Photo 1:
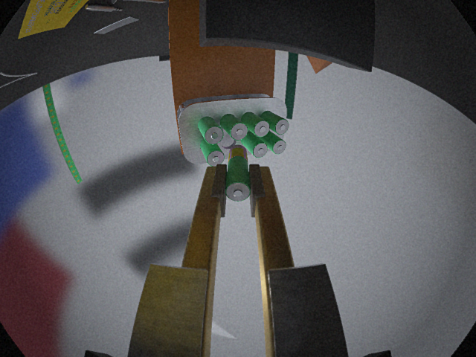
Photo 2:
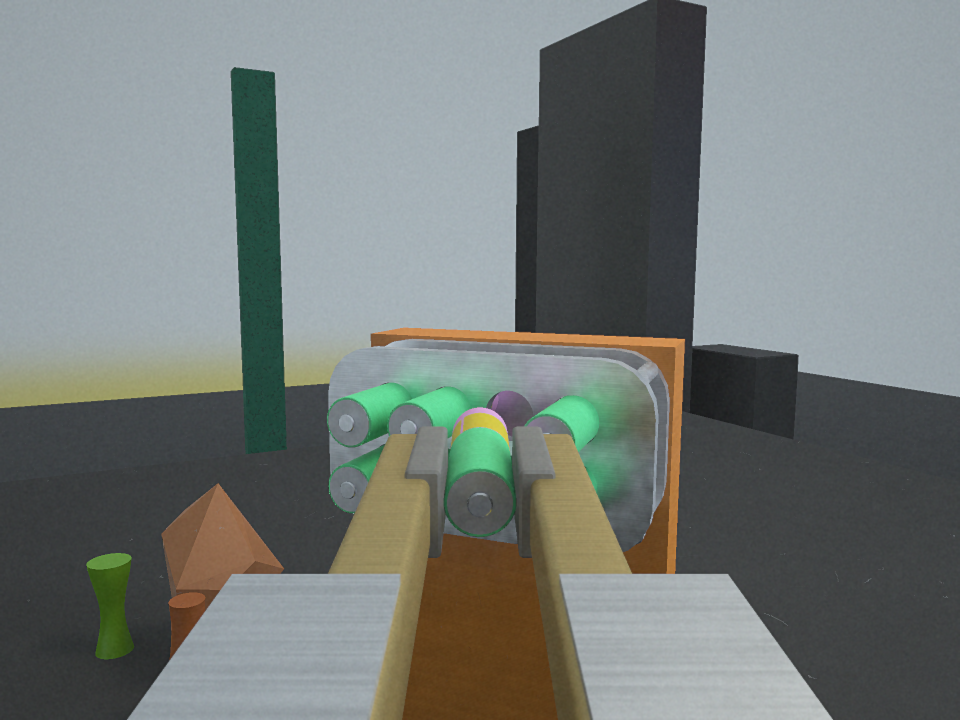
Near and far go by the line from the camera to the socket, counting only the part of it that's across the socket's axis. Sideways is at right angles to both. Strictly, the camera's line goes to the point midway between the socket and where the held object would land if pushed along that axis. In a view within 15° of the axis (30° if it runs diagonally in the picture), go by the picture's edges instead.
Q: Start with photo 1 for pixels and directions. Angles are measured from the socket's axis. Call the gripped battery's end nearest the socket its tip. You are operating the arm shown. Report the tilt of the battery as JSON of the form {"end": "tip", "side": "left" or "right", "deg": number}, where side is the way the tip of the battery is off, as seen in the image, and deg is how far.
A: {"end": "tip", "side": "right", "deg": 16.1}
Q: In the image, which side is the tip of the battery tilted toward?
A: Right
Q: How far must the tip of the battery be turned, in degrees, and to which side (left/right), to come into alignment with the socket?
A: 16.1 degrees, left
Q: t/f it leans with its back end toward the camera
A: true
